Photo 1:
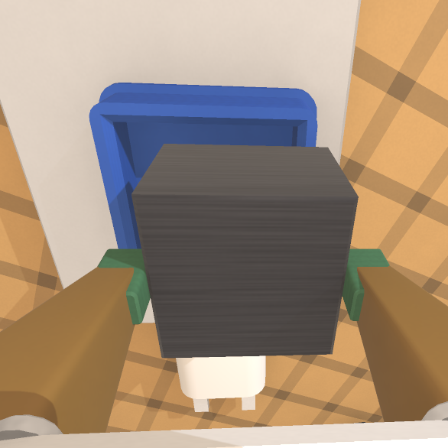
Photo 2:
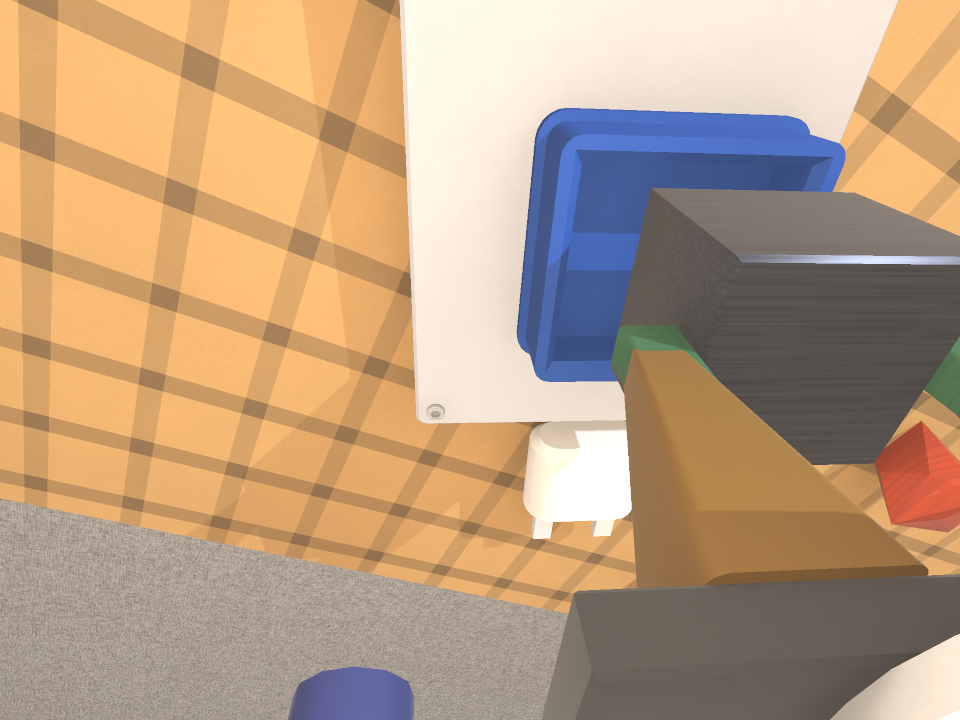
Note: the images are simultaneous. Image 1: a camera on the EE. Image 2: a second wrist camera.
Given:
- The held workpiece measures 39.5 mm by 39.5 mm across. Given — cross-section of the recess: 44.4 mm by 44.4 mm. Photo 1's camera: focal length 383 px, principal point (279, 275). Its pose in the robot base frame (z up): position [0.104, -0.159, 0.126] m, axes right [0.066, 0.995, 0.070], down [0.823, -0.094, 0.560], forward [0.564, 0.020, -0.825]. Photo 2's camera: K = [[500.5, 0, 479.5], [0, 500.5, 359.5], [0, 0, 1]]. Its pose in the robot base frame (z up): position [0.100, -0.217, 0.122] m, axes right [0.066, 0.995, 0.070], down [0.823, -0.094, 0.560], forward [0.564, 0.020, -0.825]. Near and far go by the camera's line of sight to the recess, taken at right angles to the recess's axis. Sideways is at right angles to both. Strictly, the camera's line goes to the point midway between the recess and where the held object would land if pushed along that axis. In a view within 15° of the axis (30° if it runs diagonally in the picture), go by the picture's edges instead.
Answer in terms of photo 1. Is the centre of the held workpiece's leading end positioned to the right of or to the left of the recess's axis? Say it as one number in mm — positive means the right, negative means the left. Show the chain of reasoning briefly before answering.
Leading end at (247, 218), recess at (211, 211)
Gap along the axis ≈ 1.3 mm
Pushed straight in, it lands at (247, 216)
Its miss has a component of 36.3 px to the right
Scale that way ≈ 3.7 px/mm
Offset = 36.3 / 3.7 = 9.8 mm
=> 9.8
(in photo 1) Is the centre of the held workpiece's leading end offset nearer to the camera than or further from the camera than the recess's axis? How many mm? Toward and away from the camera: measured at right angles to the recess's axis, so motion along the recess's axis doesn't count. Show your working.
Photo 1: leading end at (247, 218), recess at (211, 211)
Photo 2: leading end at (719, 285), recess at (673, 277)
Let g be the gap along the axis, d the offset away from photo 1's camera, and s the offset to the right in photo 1
s ≈ 9.8 mm
In photo 1 it looks -0.2 mm out along the axis: 0.43 g + 0.9 d - 0.1 s = -0.2
In photo 2 it looks 5.4 mm across the axis (right is positive): -0.82 d + 0.57 s = 5.4
Solving: g = 1.3 mm, d = 0.2 mm
=> further, 0.2 mm
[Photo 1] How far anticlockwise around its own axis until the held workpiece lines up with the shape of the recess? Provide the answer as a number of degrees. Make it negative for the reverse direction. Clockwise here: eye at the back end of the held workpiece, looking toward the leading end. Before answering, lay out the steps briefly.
Across its leading end, its midline runs from (176, 217) to (316, 218)
Matched to the recess, that would run from (176, 217) to (316, 218)
So it's rolled about 0°
=> 0
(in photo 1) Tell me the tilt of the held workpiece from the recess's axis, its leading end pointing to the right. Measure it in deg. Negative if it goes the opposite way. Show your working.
Leading end at (247, 218)
30 mm back along its center line: (248, 281)
If it were straight, that would be at (248, 281)
The difference has a component of 0.0 px to the left
At about 4.83 px/mm, that's 0.0 / 4.83 = 0.0 mm
Its back end leans asin(0.0 / 30) = 0° that way
=> 0
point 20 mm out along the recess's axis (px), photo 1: (205, 249)
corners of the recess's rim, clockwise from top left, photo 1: (110, 123), (298, 128), (288, 278), (140, 279)
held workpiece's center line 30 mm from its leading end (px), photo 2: (807, 368)
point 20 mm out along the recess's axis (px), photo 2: (718, 325)
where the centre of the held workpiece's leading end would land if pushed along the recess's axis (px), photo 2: (716, 282)
